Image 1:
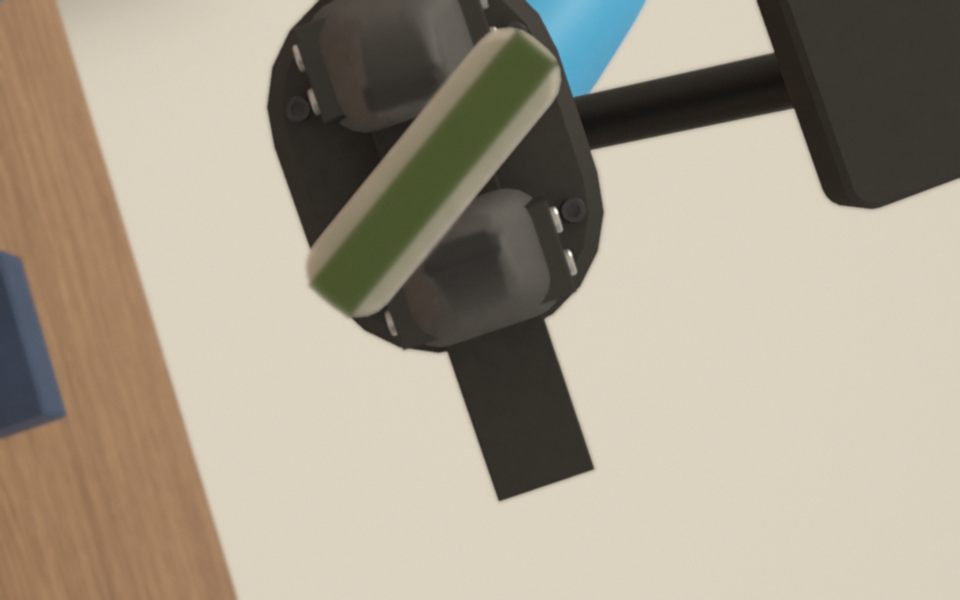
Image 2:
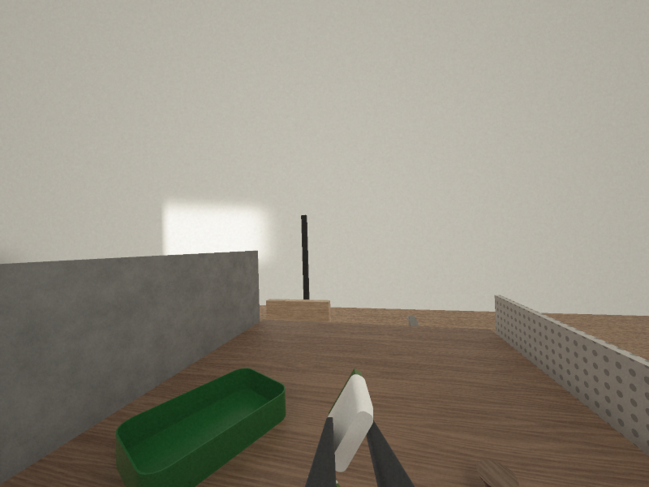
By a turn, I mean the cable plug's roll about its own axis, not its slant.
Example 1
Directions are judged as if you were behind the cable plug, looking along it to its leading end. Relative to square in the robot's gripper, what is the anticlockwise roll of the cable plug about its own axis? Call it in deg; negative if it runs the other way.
-31.8
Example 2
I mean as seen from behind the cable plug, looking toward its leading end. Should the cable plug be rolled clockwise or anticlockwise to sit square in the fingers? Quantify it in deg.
anticlockwise, 31.8°
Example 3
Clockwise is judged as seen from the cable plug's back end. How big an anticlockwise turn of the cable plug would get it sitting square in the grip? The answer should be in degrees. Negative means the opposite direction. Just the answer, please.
31.8
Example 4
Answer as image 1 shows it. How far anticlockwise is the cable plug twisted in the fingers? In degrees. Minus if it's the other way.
31.8
